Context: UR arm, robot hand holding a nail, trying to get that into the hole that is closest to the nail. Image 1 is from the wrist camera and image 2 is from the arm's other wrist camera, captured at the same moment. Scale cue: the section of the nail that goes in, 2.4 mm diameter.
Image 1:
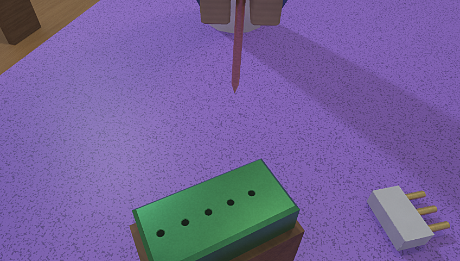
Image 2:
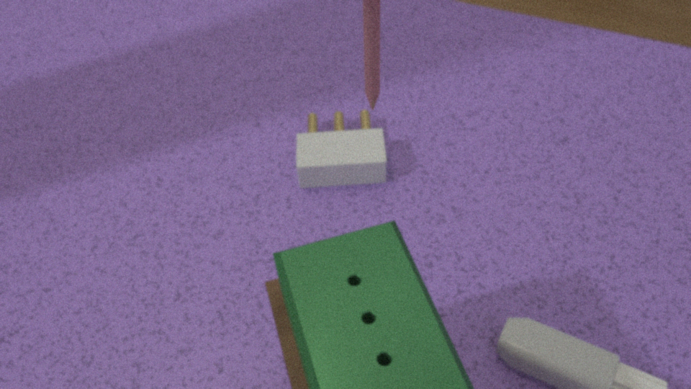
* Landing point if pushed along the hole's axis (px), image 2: [375, 318]
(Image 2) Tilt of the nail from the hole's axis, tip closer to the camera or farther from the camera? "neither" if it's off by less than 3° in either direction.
neither
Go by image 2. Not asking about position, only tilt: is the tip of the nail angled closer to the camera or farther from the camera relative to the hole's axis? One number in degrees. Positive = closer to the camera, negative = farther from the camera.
1
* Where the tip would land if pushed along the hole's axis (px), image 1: [230, 205]
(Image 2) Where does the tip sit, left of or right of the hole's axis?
Right
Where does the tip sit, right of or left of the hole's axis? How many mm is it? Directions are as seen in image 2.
1.6 mm right
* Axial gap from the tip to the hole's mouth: 62.8 mm
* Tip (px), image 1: [234, 92]
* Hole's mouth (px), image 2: [368, 317]
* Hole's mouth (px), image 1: [230, 202]
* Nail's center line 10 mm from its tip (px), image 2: [372, 55]
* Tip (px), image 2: [372, 109]
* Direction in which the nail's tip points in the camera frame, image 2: [0.04, 0.69, 0.72]
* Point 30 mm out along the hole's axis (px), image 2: [366, 237]
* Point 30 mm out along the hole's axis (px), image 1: [232, 158]
